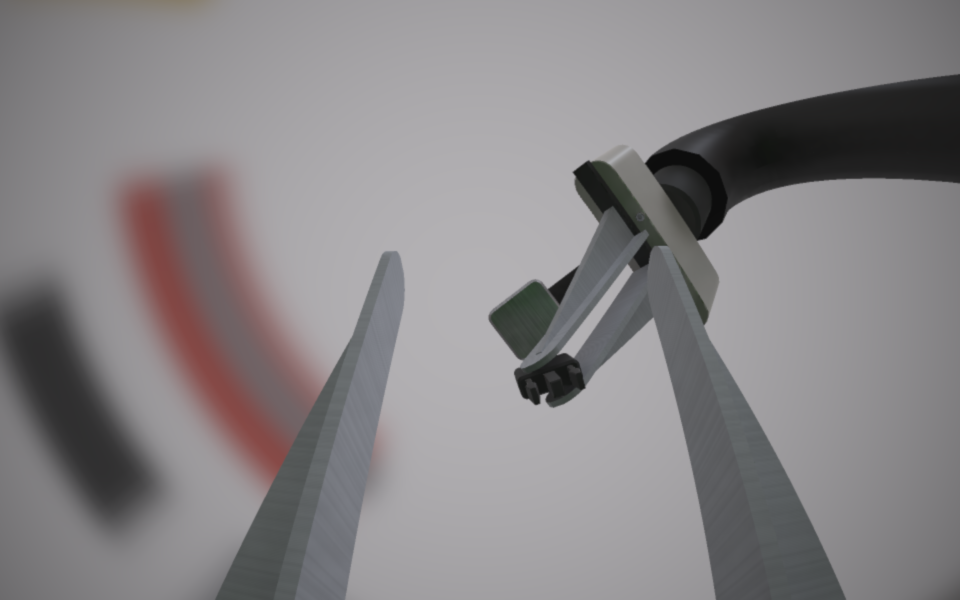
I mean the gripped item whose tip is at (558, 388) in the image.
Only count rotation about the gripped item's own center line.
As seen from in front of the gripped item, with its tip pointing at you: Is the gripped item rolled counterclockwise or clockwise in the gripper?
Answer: clockwise
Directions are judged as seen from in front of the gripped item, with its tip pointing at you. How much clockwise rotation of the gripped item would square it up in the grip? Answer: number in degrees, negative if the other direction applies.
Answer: -19
